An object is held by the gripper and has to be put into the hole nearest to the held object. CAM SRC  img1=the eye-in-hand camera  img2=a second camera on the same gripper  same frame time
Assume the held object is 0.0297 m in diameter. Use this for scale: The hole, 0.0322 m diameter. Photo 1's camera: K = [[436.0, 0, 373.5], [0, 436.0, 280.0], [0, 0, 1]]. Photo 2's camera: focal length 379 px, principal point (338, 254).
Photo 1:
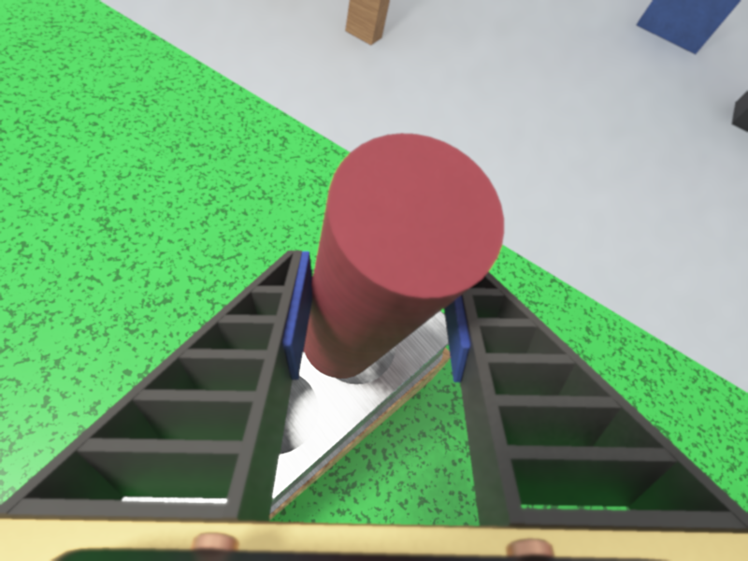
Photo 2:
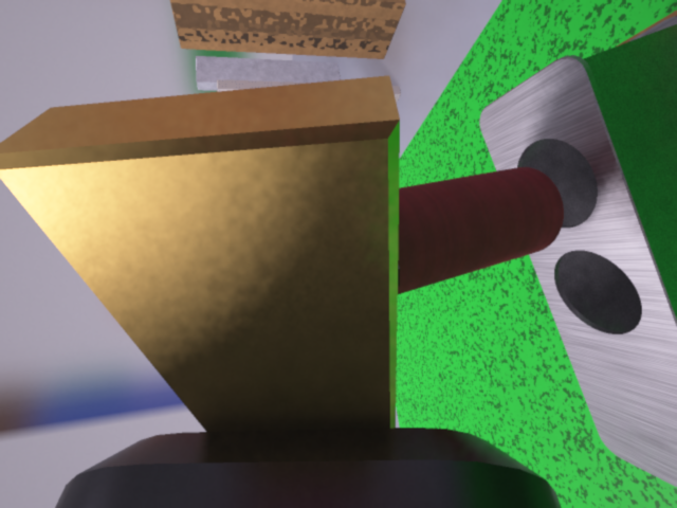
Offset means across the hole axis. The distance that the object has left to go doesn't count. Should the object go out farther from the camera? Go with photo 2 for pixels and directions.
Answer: No

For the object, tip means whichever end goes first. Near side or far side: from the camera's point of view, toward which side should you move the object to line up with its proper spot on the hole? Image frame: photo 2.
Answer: Near side

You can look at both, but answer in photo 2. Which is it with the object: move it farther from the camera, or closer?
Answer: Move it closer to the camera, 3 mm.

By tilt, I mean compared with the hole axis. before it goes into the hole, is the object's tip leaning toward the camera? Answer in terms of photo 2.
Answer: no

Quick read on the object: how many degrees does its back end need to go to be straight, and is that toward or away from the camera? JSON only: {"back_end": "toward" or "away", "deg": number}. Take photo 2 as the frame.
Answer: {"back_end": "away", "deg": 11}

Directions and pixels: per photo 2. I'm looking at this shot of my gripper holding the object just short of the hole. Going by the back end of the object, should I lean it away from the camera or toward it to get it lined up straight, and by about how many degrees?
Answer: Away from the camera, 11°

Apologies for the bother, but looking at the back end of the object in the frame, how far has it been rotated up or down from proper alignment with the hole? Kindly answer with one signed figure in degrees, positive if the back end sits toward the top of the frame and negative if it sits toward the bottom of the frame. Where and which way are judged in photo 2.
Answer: +9°

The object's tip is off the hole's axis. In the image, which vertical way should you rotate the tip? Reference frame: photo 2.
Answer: Up

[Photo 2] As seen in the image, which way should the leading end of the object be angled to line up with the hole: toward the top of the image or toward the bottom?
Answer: top

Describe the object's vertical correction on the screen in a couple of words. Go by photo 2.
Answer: Move it up
